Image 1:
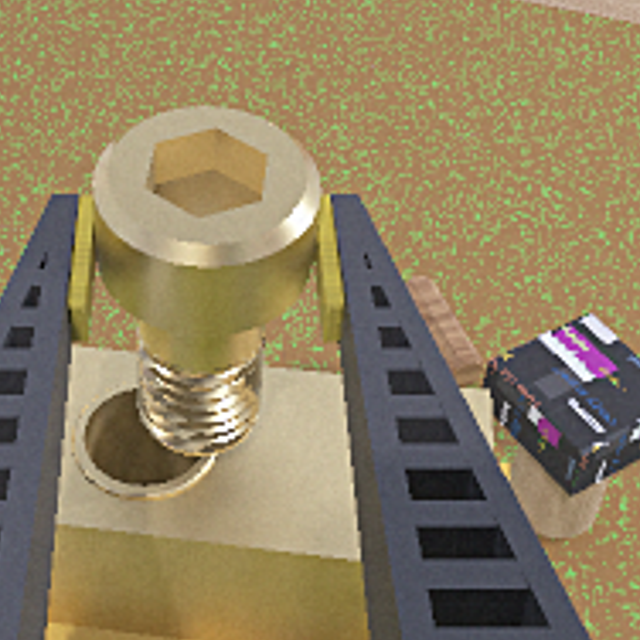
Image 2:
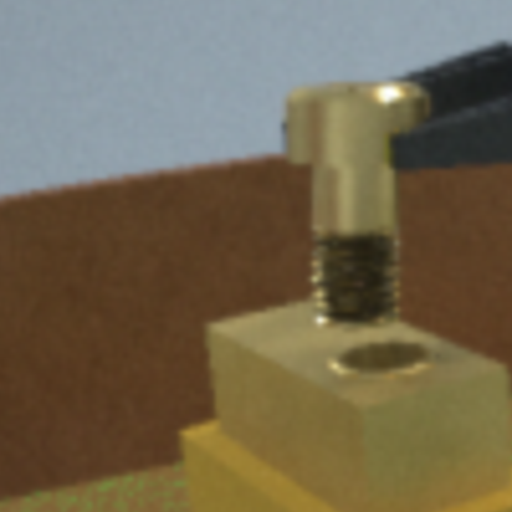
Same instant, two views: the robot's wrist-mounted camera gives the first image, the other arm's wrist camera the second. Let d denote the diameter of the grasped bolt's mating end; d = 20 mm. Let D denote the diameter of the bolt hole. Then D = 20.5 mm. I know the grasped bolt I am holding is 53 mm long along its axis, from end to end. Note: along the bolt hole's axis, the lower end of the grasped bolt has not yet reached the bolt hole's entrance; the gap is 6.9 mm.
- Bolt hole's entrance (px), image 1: (145, 434)
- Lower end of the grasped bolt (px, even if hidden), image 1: (199, 407)
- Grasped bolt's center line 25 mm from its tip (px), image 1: (202, 307)
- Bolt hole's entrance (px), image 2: (384, 355)
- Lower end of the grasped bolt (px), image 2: (357, 319)
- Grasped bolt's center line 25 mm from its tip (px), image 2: (356, 210)
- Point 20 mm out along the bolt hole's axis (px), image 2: (379, 269)
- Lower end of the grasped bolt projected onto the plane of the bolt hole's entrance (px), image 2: (359, 348)
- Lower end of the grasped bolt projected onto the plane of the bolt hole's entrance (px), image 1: (198, 434)
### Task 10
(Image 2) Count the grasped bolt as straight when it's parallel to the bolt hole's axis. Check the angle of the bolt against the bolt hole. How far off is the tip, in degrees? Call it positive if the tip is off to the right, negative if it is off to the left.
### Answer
-2.7°
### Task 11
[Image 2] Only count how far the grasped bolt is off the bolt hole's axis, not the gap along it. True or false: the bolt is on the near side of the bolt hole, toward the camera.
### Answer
False
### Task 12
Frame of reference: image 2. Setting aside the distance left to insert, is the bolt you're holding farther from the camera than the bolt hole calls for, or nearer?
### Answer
Farther
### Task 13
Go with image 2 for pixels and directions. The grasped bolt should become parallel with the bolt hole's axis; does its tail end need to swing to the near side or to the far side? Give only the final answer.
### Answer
Near side
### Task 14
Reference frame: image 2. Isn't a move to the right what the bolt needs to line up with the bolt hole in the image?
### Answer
Yes
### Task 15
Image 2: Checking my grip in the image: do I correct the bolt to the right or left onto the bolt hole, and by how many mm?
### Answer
Right, 5 mm
